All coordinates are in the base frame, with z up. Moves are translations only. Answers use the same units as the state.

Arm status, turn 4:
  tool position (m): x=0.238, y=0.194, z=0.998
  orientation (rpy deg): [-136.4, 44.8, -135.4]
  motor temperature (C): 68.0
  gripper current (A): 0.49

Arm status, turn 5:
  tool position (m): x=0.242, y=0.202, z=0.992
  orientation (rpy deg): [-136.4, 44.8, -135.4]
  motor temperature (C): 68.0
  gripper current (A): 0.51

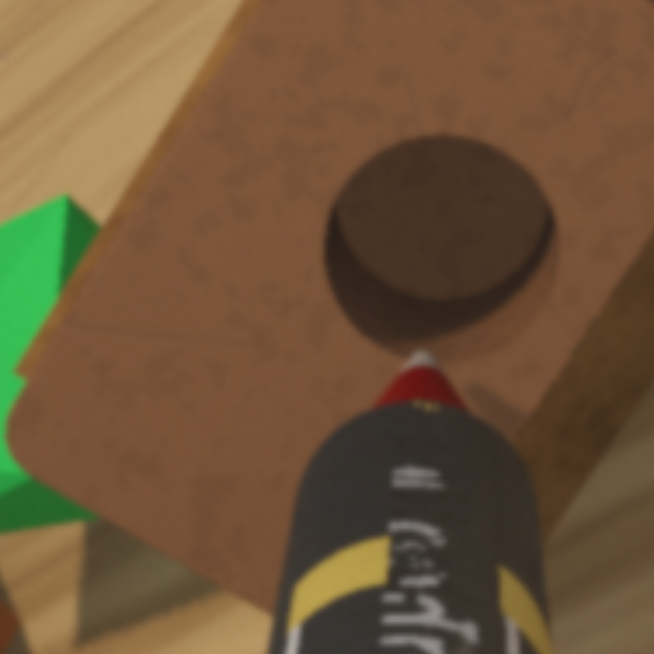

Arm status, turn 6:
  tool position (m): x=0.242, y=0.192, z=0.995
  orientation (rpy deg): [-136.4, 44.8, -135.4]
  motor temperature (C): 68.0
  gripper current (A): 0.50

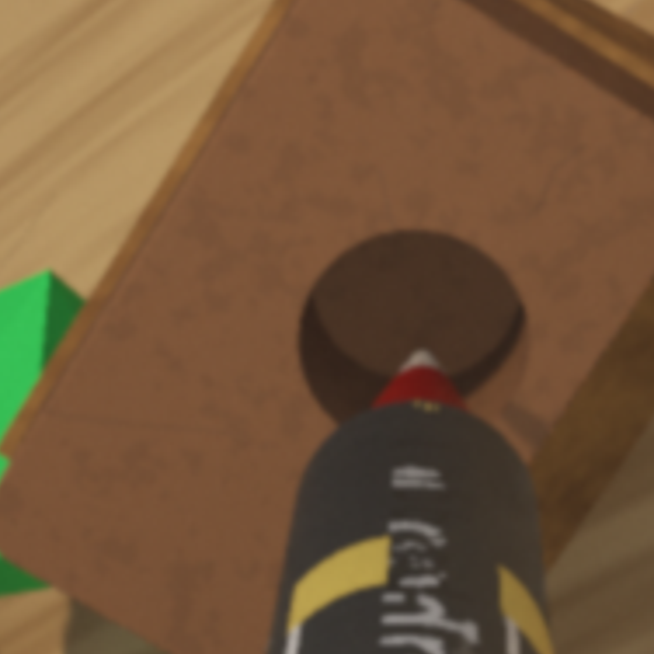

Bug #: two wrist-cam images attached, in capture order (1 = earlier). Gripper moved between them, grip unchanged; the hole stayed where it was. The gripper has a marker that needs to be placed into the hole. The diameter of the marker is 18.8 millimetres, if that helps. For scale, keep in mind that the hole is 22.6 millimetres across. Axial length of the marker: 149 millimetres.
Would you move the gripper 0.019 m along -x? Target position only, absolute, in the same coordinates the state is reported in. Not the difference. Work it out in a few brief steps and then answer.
Now at x=0.242, y=0.192, z=0.995
Move by x=-0.019, y=0.000, z=0.000
x: 0.242 - 0.019 = 0.223
y: 0.192 + 0.000 = 0.192
z: 0.995 + 0.000 = 0.995
=> x=0.223, y=0.192, z=0.995
